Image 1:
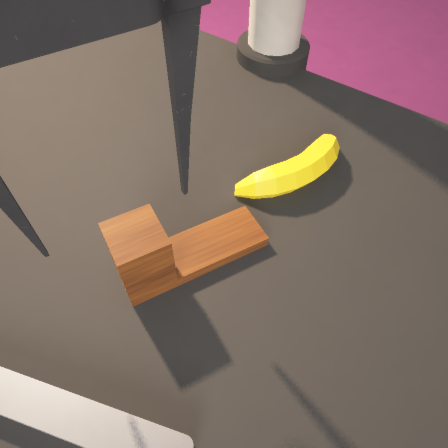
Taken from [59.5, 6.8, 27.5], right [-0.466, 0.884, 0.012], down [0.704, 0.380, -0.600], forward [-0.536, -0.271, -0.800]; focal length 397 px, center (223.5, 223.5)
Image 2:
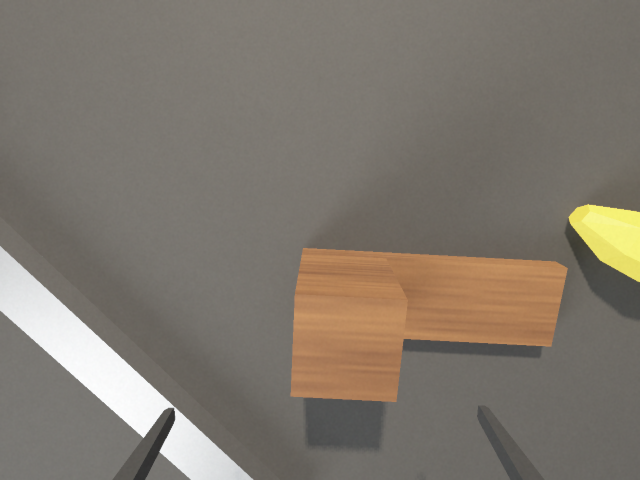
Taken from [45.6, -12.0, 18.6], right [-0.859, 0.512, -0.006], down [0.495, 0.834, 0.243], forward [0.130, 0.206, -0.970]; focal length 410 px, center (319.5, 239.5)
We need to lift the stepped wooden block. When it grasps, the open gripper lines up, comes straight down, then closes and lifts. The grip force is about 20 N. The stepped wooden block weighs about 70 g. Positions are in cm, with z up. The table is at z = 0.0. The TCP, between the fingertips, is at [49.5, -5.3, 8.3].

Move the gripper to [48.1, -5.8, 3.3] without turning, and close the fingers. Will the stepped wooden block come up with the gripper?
Yes.

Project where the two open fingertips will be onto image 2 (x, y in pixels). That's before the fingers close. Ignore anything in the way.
[241, 307] and [459, 305]

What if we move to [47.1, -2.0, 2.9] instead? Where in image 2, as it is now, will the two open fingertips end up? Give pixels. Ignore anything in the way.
[311, 365] and [516, 364]

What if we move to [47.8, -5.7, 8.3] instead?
[216, 379] and [526, 377]

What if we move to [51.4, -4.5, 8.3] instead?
[139, 464] and [430, 462]
